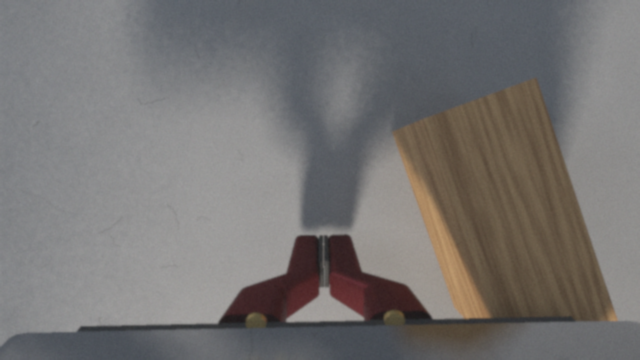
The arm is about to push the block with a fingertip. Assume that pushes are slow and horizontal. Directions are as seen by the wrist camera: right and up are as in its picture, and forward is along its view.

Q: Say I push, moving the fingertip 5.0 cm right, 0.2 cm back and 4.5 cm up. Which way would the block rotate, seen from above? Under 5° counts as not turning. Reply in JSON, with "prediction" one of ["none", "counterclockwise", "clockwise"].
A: {"prediction": "clockwise"}

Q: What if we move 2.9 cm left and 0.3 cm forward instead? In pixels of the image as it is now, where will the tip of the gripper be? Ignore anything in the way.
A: [249, 246]

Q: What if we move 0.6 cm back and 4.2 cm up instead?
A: [323, 134]
